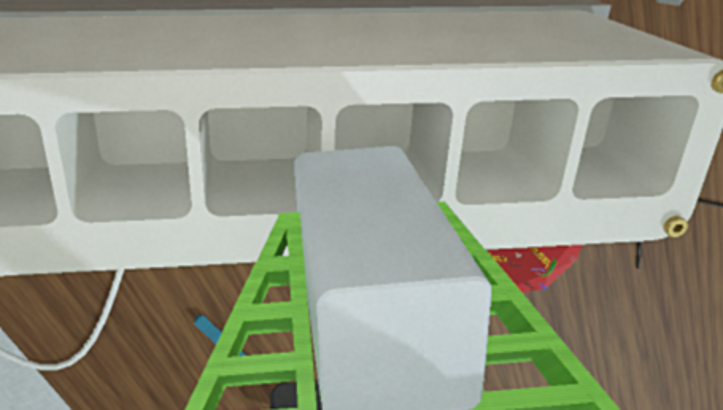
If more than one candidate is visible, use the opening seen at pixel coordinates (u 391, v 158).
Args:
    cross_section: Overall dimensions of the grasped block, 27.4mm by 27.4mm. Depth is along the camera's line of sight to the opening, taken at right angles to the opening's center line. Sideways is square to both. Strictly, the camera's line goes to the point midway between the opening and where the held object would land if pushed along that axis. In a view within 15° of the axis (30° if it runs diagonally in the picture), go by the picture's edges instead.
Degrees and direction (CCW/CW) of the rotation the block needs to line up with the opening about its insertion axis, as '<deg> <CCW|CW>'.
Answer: 3.3 CW

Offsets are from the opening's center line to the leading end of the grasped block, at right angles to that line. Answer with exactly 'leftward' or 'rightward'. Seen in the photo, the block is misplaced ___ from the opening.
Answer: leftward

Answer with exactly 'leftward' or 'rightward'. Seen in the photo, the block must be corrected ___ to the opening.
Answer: rightward

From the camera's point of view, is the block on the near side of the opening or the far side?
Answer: The far side.

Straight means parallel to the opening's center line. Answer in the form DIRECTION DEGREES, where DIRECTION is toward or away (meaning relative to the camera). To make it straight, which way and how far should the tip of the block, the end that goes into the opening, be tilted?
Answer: toward 3.8
